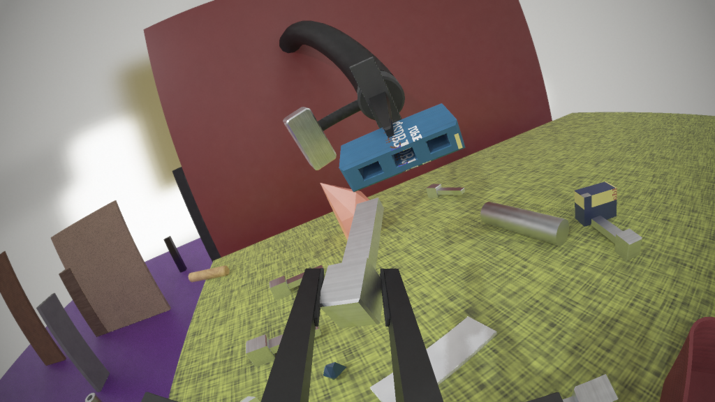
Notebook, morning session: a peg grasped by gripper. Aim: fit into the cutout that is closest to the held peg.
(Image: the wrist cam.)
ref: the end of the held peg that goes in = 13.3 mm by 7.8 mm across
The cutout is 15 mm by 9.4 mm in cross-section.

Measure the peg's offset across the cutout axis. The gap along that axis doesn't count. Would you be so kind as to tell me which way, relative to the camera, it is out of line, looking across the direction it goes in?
Toward the camera

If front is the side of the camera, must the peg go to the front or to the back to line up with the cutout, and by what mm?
To the back, 4 mm.

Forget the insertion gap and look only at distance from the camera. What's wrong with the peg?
Too close to the camera.

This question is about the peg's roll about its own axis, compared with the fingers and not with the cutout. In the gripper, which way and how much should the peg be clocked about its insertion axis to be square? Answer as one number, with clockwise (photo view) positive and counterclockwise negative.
27°

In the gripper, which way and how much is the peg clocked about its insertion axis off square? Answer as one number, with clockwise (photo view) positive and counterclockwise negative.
-27°

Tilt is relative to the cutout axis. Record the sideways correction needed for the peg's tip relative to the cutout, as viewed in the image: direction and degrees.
Left, 9°

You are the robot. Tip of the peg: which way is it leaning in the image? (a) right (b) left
a

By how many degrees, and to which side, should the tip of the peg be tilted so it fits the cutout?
9° to the left

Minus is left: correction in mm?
2 mm

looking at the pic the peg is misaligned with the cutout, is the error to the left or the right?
to the left
